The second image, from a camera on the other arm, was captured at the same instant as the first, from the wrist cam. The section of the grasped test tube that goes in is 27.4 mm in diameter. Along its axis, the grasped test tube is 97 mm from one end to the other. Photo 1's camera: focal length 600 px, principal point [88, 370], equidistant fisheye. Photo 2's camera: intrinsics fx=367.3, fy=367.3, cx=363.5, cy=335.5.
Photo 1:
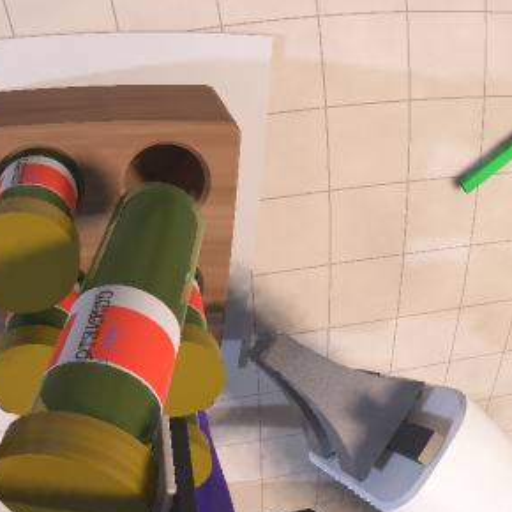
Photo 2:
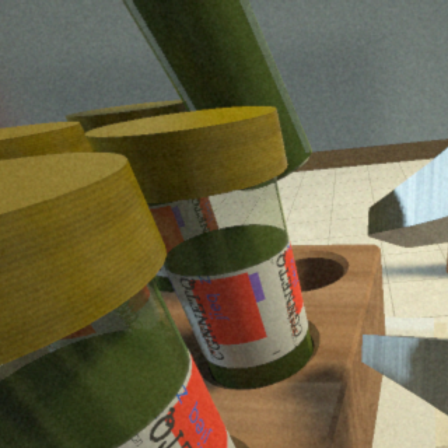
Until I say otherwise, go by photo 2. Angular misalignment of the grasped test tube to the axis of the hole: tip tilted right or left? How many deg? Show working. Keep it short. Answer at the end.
Tip at [274, 171]
30 mm back along its center line: [218, 61]
If it were straight, that would be at [248, 52]
The difference has a component of 31.7 px left
At about 3.82 px/mm, that's 31.7 / 3.82 = 8.3 mm
Its tail end leans asin(8.3 / 30) = 16° that way, so its tip points right
Answer: right, 16°
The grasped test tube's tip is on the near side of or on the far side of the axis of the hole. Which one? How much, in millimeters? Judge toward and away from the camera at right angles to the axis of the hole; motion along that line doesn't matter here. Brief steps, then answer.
Photo 2: tip at [274, 171], hole at [304, 269]
Photo 1: tip at [159, 219], hole at [165, 183]
Let g be the gap along the axis, d the offset away from photo 2's camera, and s the offset to the right in photo 2
s ≈ -3.3 mm
In photo 2 it looks 31.9 mm out along the axis: 0.9 g + 0.44 d + 0.01 s = 31.9
In photo 1 it looks 10.3 mm out along the axis: 0.41 g - 0.9 d - 0.15 s = 10.3
Solving: g = 33.4 mm, d = 4.3 mm
Answer: far side, 4.3 mm
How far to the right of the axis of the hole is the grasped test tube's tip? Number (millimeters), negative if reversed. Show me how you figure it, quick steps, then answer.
Tip at [274, 171], hole at [304, 269]
Gap along the axis ≈ 33.4 mm
Pushed straight in, it lands at [294, 266]
Its miss has a component of 9.0 px left
Scale that way ≈ 2.73 px/mm
Offset = 9.0 / 2.73 = 3.3 mm
Answer: -3.3
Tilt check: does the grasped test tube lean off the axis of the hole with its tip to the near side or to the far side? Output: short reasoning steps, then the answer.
If it were straight, the grasped test tube would be seen about 78° from end-on
It's seen about 77° from end-on
Its tail end leans 78 - 77 = 1° to the near side, so its tip points to the far side
Answer: far side
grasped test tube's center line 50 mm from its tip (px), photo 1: [122, 334]
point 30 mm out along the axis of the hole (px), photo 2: [287, 184]
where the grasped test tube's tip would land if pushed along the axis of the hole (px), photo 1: [152, 176]
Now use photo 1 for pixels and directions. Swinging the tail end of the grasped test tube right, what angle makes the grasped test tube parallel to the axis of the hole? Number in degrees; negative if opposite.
16
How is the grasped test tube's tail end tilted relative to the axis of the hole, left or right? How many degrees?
left, 16°
